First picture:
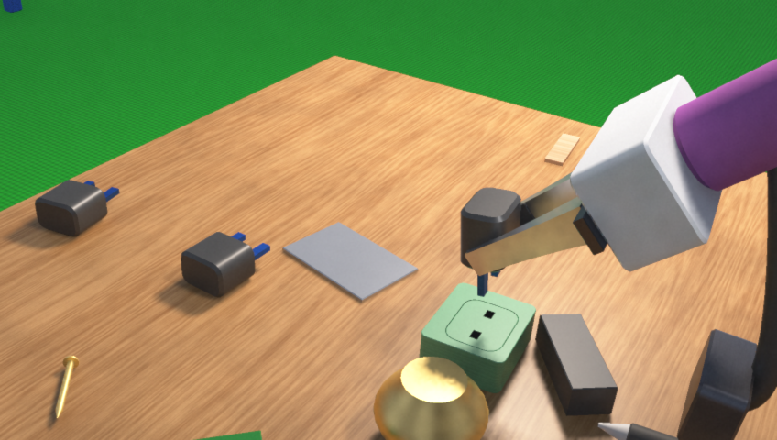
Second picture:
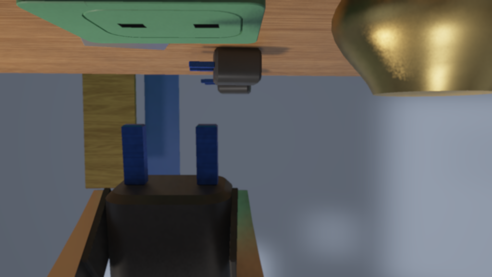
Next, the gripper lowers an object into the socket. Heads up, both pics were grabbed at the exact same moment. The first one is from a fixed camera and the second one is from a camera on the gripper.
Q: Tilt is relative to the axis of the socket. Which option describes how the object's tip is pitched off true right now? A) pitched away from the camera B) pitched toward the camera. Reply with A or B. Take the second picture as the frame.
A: B
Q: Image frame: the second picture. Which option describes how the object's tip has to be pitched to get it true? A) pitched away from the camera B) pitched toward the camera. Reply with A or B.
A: A
